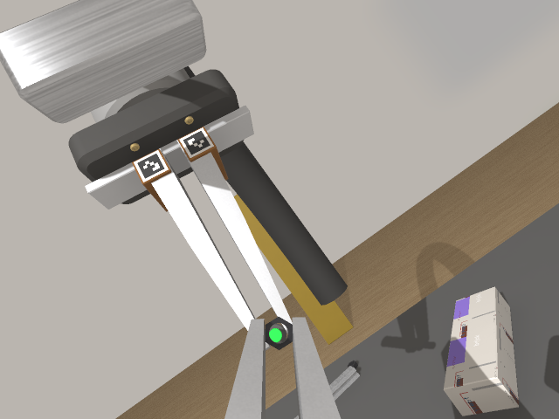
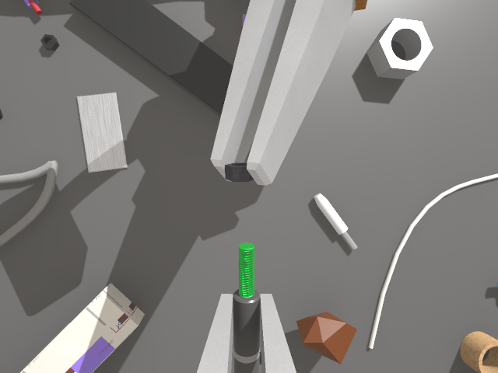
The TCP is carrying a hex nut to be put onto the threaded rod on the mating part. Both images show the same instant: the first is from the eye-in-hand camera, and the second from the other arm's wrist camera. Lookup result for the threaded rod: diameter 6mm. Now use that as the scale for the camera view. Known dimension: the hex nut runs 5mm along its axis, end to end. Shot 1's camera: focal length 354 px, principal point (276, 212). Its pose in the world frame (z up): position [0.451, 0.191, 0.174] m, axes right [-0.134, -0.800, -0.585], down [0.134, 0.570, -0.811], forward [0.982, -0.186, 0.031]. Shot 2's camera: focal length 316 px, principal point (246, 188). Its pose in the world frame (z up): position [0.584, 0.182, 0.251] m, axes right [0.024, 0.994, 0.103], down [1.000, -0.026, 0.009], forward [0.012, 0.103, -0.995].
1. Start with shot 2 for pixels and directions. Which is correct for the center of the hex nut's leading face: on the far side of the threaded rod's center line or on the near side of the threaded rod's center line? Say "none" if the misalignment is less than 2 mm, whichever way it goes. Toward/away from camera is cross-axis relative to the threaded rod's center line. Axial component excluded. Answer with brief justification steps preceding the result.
Leading end at (241, 179), threaded rod at (246, 245)
Gap along the axis ≈ 24.9 mm
Pushed straight on, it lands at (241, 246)
Its miss has a component of 0.4 px to the near side
Scale that way ≈ 1.14 px/mm
Offset = 0.4 / 1.14 = 0.4 mm
=> none
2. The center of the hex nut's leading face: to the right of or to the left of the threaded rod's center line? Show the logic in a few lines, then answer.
Leading end at (241, 179), threaded rod at (246, 245)
Gap along the axis ≈ 24.9 mm
Pushed straight on, it lands at (241, 246)
Its miss has a component of 5.0 px left
Scale that way ≈ 2.75 px/mm
Offset = 5.0 / 2.75 = 1.8 mm
=> Left
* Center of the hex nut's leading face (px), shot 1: (278, 332)
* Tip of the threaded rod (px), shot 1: (275, 335)
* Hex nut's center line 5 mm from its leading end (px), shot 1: (278, 333)
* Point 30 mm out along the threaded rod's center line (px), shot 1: (274, 336)
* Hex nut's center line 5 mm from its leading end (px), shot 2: (241, 164)
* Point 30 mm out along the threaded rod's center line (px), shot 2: (246, 164)
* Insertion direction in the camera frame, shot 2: [0.00, 0.97, 0.24]
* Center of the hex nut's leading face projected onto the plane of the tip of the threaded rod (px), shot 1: (278, 332)
